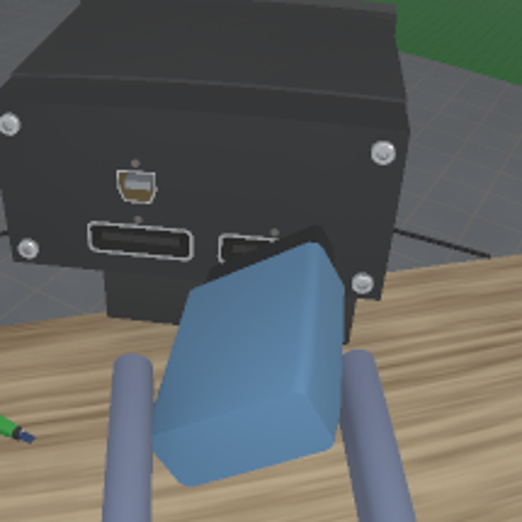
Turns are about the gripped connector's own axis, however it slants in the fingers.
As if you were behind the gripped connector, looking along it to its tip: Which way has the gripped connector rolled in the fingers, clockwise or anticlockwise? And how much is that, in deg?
Anticlockwise, 31 degrees
